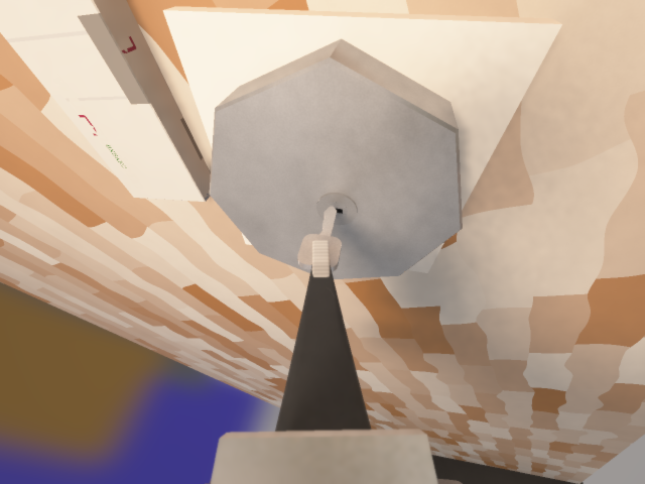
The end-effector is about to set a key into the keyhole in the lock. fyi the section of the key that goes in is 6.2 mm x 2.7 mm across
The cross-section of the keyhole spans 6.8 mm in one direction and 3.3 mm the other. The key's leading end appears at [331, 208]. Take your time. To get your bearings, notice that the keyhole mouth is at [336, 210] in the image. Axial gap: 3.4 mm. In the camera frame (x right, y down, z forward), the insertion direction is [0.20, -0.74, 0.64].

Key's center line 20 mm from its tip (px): [324, 235]
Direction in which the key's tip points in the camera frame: [0.20, -0.74, 0.64]
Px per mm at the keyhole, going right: 1.8
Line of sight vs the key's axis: 43°
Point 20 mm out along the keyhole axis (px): [329, 237]
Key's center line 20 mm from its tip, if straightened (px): [324, 235]
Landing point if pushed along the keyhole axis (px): [332, 204]
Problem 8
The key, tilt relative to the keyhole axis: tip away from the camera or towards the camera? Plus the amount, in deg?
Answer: 0°
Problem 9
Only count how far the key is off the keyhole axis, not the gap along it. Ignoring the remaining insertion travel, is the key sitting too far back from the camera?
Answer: No.
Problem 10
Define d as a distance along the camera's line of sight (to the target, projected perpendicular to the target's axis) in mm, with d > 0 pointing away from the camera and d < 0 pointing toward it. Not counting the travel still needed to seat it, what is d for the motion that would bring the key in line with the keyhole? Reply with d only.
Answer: 3.9
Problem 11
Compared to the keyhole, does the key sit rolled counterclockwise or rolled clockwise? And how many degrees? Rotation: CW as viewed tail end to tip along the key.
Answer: Can't tell exactly from this view: somewhere between 15° clockwise and 13° counterclockwise. A closer look or another angle would help.
